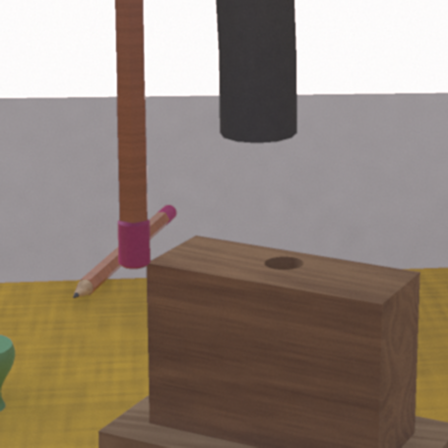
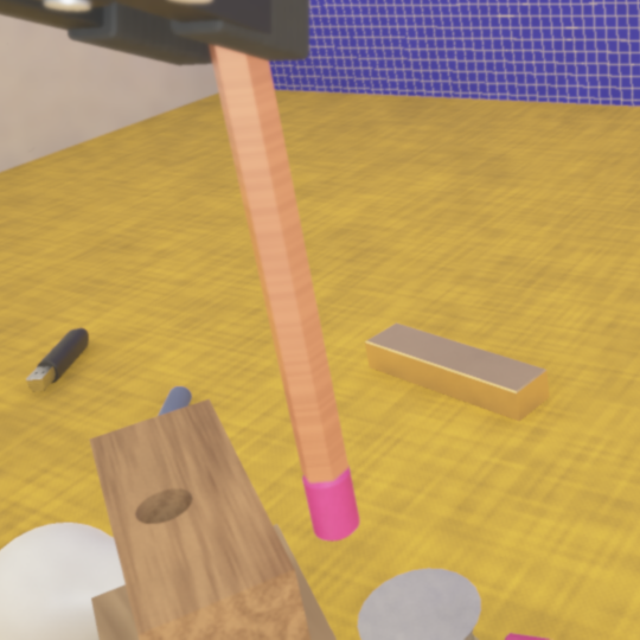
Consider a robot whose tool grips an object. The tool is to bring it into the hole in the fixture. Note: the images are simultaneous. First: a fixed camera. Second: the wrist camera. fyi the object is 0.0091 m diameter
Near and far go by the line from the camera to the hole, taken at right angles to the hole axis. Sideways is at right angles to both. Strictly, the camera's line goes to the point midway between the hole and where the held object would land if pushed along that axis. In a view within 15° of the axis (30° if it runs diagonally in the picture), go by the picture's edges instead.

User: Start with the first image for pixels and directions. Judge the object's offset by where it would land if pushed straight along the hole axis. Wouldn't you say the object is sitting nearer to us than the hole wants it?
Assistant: Yes
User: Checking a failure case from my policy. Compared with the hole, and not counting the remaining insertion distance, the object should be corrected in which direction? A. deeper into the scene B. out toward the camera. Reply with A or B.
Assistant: A
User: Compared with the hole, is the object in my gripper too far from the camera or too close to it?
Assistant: It's too close to the camera.
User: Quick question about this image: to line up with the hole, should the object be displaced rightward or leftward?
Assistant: It should be displaced rightward.
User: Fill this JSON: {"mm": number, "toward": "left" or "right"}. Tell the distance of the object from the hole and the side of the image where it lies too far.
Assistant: {"mm": 43.1, "toward": "left"}
